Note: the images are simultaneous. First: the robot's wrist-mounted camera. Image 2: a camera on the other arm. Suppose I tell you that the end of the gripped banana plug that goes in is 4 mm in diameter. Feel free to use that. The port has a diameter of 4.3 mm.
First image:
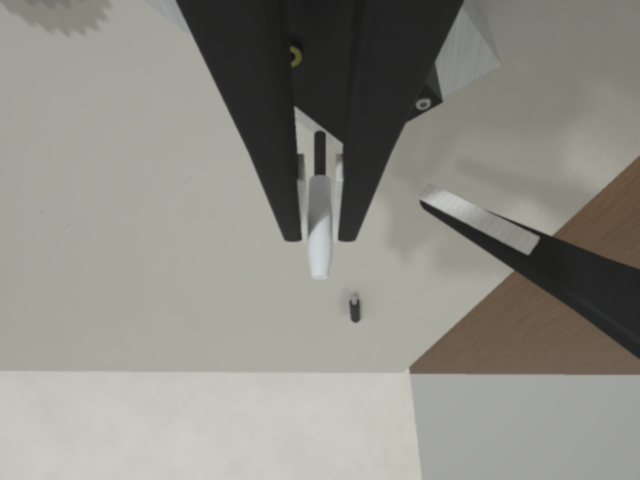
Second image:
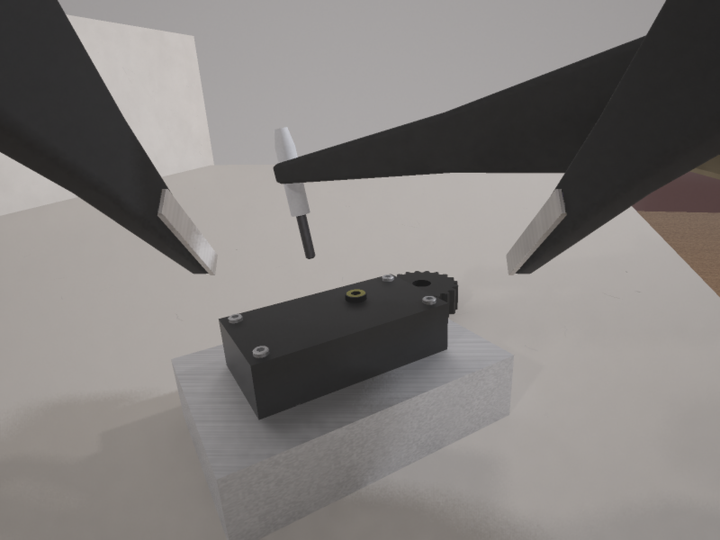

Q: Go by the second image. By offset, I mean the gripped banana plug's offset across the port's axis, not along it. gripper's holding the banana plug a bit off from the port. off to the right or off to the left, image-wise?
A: to the left
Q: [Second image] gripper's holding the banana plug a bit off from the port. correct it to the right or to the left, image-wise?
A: to the right
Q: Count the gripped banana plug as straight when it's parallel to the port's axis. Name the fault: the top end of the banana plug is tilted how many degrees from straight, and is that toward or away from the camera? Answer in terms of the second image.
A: 3.6 degrees away from the camera
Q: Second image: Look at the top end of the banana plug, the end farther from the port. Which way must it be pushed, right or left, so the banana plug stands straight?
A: Right
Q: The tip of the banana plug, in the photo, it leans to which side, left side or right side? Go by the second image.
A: right
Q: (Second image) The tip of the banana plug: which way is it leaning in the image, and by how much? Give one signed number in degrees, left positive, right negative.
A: -7.8°
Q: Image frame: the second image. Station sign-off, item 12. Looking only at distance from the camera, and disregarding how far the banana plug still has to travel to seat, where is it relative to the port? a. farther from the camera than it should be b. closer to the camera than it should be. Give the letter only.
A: b
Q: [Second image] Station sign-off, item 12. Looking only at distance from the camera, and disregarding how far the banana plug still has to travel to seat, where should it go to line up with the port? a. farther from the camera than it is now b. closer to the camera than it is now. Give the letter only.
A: a
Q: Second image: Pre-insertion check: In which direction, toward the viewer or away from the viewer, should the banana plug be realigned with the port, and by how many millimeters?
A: Away from the viewer, 5.1 mm
